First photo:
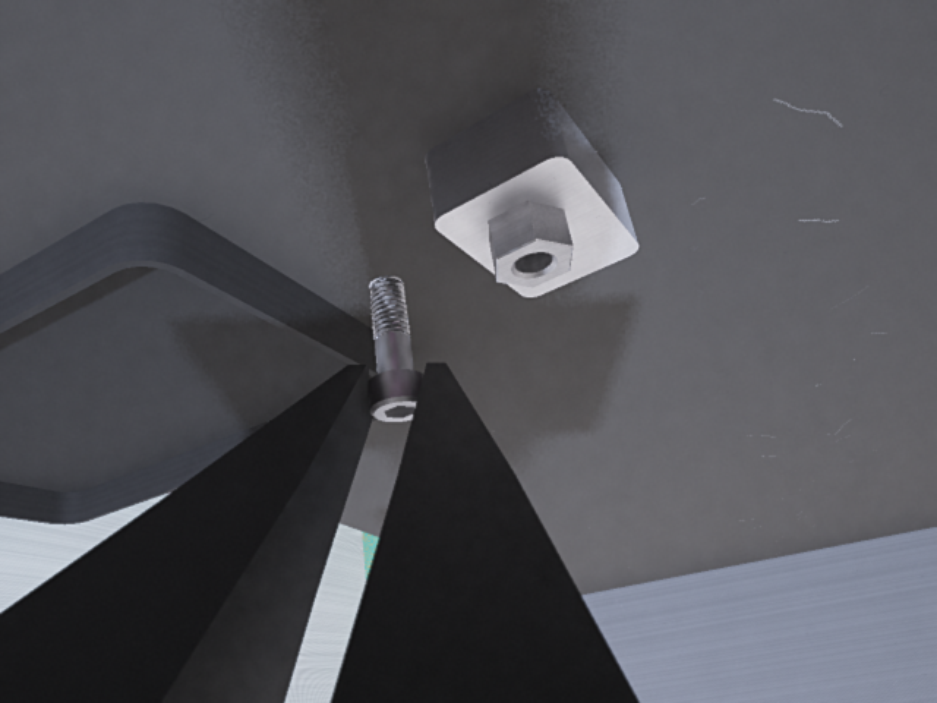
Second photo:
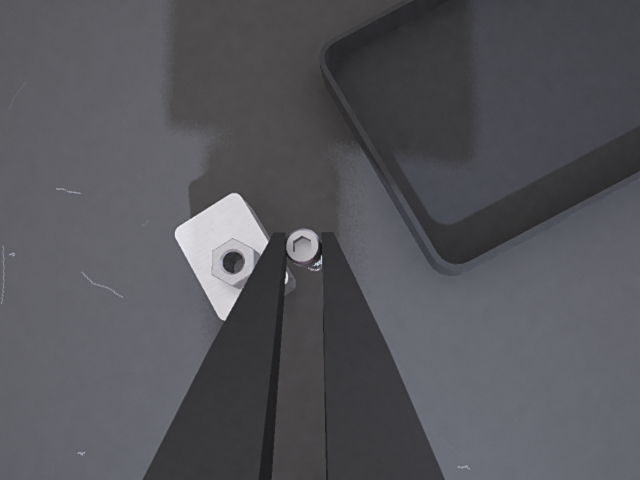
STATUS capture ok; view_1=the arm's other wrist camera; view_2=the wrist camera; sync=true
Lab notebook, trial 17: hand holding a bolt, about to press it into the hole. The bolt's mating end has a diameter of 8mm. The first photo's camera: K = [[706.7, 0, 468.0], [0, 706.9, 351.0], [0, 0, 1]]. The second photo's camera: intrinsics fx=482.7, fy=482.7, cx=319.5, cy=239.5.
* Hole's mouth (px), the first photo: [534, 265]
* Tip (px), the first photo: [386, 284]
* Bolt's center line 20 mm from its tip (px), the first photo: [395, 363]
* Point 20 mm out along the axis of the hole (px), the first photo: [551, 342]
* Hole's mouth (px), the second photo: [232, 261]
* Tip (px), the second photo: [314, 261]
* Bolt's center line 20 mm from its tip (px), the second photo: [307, 252]
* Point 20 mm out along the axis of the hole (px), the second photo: [215, 252]
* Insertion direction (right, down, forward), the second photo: [0.12, 0.22, 0.97]
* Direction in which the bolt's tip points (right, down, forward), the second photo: [0.12, 0.22, 0.97]
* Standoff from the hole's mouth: 0 mm
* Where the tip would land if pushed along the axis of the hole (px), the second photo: [314, 261]
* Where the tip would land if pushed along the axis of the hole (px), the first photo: [386, 283]

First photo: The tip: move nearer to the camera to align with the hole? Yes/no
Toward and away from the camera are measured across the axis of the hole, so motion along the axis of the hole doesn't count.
No

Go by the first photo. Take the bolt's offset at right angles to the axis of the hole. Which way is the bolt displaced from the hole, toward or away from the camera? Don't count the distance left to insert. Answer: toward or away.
toward

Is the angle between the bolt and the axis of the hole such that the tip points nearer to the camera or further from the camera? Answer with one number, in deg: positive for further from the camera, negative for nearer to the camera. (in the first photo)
0
